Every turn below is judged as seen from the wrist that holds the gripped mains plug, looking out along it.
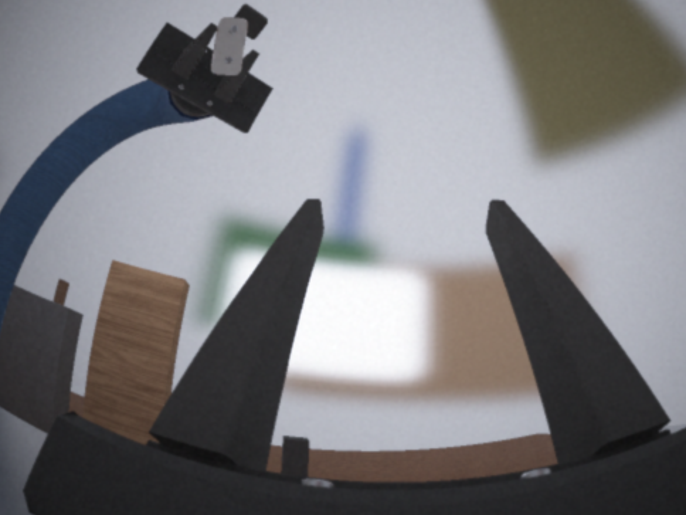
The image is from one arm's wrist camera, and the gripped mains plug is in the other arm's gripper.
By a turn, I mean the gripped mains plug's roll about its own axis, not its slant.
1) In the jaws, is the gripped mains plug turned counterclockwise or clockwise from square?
Clockwise
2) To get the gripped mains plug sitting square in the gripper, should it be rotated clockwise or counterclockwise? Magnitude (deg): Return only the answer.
Counterclockwise, 27 deg
